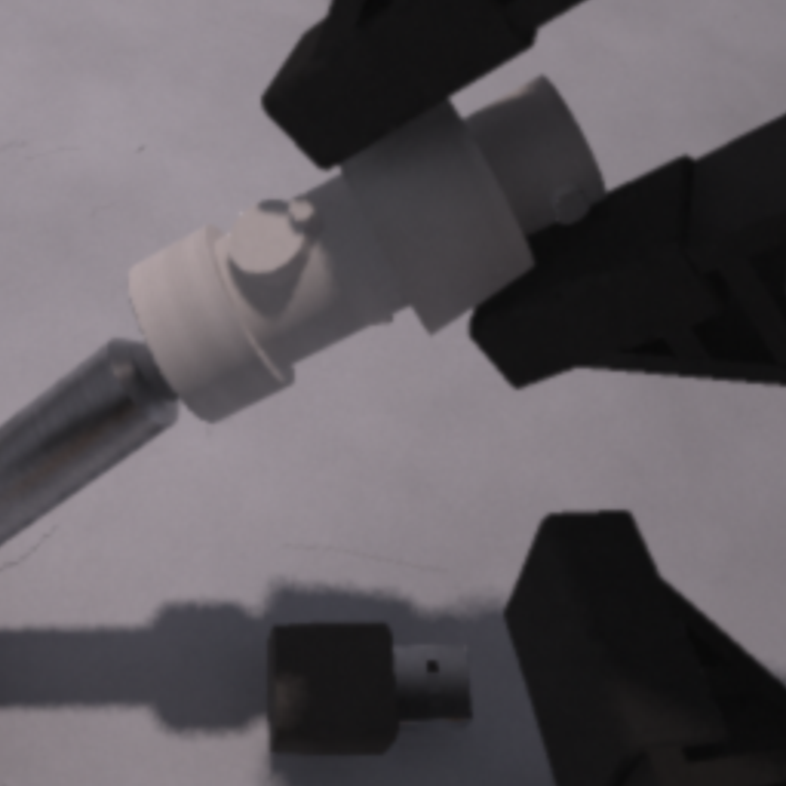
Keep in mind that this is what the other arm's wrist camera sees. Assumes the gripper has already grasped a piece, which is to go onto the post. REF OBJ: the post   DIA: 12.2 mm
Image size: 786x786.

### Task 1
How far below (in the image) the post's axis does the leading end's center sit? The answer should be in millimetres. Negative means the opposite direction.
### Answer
-1.2

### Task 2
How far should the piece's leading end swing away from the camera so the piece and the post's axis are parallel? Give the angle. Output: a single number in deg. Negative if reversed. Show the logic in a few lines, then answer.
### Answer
If it were straight, the piece would be seen about 69° from end-on
It's seen about 74° from end-on
Its rear end leans 74 - 69 = 5° farther from the camera, so its leading end points closer to the camera
Final answer: +5

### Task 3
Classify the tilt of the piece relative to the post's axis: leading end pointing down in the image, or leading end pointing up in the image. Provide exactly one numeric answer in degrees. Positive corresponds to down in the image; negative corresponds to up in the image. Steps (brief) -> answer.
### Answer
Leading end at [174, 344]
30 mm back along its center line: [414, 219]
If it were straight, that would be at [389, 182]
The difference has a component of 44.9 px down in the image
At about 9.56 px/mm, that's 44.9 / 9.56 = 4.7 mm
Its rear end leans asin(4.7 / 30) = 9° that way, so its leading end points up in the image
Final answer: -9

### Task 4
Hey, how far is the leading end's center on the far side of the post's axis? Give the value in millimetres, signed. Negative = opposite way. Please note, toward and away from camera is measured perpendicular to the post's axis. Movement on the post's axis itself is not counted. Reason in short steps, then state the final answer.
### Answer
Leading end at [174, 344], post at [156, 371]
Gap along the axis ≈ 4.1 mm
Pushed straight on, it lands at [147, 364]
Its miss has a component of 3.7 px closer to the camera
Scale that way ≈ 3.33 px/mm
Offset = 3.7 / 3.33 = 1.1 mm
Final answer: -1.1
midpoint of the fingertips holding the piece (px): [415, 211]
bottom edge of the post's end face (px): [178, 400]
